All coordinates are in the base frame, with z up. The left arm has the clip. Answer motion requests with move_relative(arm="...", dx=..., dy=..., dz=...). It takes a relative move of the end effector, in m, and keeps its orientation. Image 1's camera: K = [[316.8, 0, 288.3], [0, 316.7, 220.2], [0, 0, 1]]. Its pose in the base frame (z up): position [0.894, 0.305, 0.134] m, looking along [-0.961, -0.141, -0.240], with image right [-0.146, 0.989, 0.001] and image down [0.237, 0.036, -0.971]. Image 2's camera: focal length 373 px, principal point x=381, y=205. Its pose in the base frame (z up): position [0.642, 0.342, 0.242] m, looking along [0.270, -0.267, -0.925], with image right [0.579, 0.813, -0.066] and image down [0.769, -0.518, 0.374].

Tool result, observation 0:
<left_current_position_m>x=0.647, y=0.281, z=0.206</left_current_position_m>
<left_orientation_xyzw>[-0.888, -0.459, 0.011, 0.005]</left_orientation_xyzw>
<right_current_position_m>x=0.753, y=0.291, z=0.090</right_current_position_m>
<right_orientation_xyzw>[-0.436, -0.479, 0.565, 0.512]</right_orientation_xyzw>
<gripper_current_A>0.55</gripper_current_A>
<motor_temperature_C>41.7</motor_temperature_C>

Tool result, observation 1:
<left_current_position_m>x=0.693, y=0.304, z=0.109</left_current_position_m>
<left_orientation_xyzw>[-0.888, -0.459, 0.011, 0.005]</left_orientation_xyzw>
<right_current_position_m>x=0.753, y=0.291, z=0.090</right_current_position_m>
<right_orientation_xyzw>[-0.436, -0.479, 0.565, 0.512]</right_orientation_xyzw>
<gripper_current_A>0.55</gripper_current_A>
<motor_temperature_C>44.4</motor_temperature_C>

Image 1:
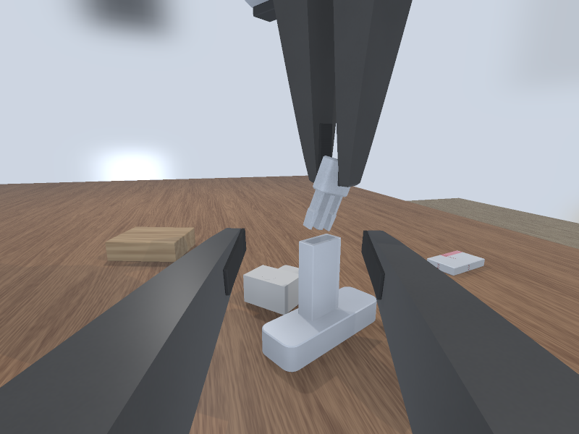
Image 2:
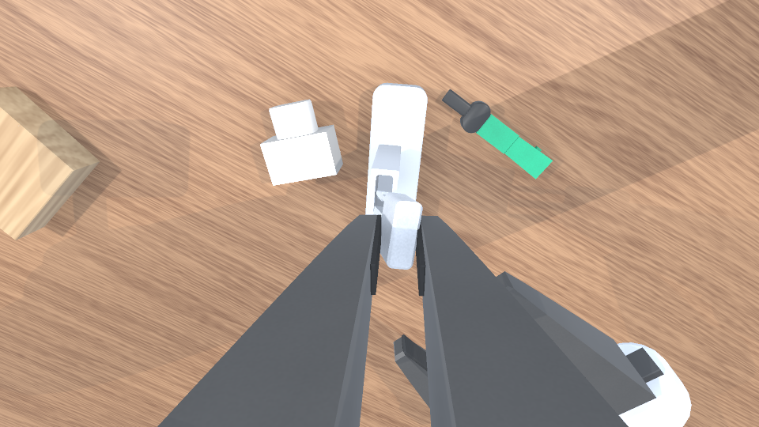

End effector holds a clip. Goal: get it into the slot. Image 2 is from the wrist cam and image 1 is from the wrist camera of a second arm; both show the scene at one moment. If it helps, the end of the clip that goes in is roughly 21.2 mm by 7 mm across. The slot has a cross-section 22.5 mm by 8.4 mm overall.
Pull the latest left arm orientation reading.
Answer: [-0.888, -0.459, 0.011, 0.005]

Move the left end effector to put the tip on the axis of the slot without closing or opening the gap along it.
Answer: move_relative(arm="left", dx=-0.003, dy=0.003, dz=0.000)

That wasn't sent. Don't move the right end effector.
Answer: move_relative(arm="right", dx=0.000, dy=0.000, dz=0.000)
